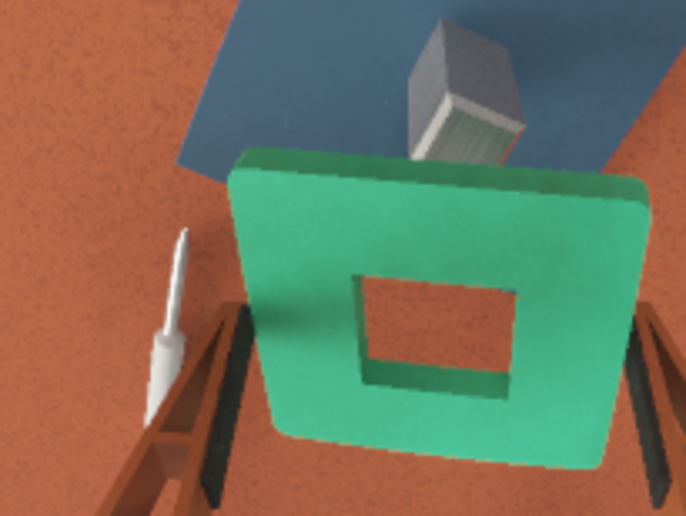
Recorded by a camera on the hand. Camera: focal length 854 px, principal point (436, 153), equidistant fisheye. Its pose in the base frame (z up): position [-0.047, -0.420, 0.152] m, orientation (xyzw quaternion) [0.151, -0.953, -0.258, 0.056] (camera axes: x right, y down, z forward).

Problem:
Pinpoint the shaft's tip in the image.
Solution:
(467, 148)
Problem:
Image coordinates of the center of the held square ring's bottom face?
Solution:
(439, 314)
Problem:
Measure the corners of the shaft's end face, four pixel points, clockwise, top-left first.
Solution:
(452, 106), (516, 133), (482, 188), (420, 162)
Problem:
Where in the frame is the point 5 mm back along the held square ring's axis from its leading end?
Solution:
(434, 337)
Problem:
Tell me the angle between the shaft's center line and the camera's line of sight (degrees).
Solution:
30°
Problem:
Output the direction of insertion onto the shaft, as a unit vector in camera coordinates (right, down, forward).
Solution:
[-0.03, -0.51, 0.86]
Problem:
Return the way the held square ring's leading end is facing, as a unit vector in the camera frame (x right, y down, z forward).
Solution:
[0.15, -0.54, 0.83]
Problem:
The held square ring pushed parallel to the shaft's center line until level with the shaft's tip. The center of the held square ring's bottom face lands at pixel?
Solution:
(436, 250)
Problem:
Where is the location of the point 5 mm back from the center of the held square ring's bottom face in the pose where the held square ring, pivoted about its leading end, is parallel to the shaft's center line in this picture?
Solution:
(440, 336)
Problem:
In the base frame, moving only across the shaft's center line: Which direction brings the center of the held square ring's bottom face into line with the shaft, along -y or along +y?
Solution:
-y
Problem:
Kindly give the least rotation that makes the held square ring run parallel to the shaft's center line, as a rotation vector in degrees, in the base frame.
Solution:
[5, -9, 0]
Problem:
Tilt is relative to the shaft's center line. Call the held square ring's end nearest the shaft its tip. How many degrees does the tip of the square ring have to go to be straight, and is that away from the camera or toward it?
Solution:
2°, away from the camera
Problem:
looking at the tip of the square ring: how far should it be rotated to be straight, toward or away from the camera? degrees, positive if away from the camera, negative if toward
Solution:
+2°
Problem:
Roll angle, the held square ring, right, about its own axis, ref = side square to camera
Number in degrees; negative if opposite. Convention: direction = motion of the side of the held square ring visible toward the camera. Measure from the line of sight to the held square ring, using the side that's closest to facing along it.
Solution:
-9
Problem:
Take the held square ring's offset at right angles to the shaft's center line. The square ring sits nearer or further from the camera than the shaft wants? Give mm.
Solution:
Further, 19.6 mm.
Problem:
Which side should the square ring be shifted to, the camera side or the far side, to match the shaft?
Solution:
The camera side, 19.6 mm.
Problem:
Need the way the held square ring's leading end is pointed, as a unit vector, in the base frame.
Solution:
[-0.15, -0.10, -0.98]
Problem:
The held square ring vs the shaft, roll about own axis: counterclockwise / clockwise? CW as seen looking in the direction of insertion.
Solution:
counterclockwise
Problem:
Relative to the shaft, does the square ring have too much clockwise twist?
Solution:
No.
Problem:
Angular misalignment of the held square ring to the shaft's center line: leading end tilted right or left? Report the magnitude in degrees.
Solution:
right, 10°
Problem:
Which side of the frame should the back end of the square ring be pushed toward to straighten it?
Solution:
Right
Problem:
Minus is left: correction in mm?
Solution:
6.4 mm
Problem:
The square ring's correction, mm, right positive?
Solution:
6.4 mm
